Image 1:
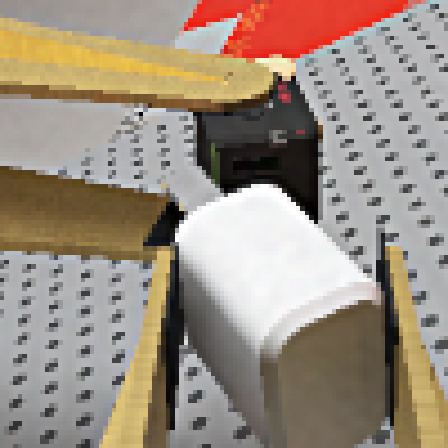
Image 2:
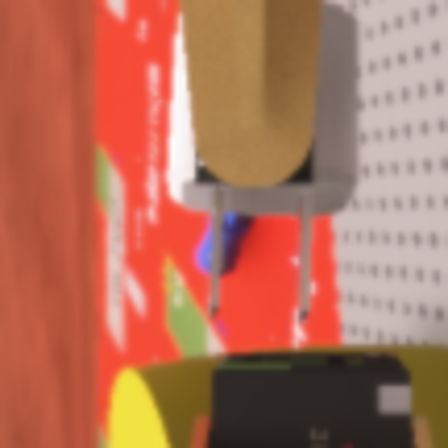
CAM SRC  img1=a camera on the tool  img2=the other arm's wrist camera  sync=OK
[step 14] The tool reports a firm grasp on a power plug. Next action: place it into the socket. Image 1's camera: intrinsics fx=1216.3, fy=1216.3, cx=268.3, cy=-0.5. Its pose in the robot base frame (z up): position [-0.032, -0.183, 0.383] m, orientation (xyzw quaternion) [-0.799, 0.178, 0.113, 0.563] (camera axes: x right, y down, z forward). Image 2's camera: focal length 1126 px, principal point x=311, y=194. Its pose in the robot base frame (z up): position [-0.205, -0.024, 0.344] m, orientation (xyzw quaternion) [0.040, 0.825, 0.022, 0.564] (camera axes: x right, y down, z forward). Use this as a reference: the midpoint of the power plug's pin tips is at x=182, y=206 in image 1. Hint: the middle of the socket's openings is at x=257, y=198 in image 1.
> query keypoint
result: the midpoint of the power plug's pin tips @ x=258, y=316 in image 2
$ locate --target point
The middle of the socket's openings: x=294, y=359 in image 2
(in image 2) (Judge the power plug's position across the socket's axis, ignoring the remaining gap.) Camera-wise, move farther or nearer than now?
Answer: Farther
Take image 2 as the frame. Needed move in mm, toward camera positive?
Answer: -13.2 mm
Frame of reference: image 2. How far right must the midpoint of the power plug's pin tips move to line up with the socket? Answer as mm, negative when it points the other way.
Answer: 5.2
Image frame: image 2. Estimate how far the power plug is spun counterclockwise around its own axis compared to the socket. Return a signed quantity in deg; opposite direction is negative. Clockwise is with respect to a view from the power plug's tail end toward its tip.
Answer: 6
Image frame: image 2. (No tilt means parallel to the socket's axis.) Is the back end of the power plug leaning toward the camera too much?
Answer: No
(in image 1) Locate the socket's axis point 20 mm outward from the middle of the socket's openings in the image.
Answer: x=281, y=268
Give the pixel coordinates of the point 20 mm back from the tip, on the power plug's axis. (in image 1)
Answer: x=240, y=274
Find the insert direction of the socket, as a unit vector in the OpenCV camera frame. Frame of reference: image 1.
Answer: [-0.19, -0.38, 0.90]
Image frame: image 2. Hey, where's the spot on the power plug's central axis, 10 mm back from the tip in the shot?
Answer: x=260, y=248
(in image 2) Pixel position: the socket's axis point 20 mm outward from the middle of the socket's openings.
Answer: x=294, y=227
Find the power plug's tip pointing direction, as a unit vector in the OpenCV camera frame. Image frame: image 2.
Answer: [-0.01, 0.94, -0.34]
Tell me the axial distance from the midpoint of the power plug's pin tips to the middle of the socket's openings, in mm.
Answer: 7.3
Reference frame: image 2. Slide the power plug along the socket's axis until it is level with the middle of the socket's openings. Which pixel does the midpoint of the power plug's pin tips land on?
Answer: x=258, y=368
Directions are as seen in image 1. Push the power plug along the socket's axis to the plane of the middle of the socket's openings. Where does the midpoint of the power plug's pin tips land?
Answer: x=176, y=182
